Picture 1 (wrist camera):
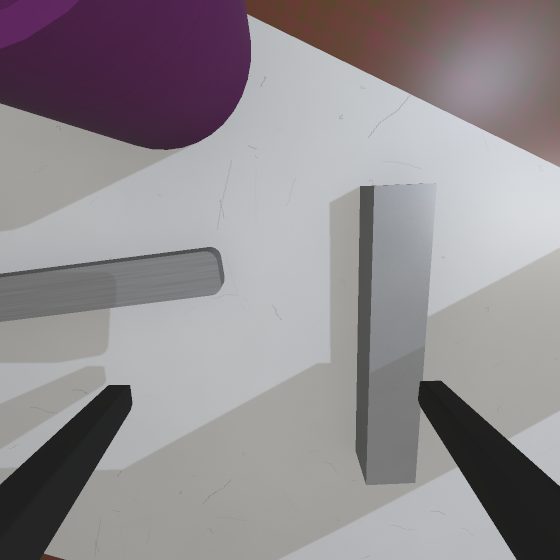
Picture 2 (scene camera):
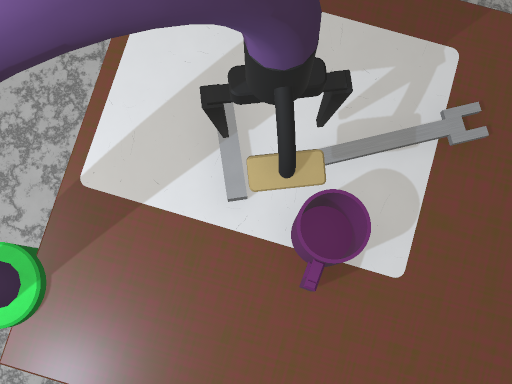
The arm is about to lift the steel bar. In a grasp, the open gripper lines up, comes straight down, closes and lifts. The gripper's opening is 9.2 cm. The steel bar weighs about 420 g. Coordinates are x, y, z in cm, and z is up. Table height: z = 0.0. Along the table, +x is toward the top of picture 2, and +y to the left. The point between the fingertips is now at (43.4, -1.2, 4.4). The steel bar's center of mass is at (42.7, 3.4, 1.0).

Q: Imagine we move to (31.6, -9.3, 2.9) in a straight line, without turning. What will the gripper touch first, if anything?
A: The mug
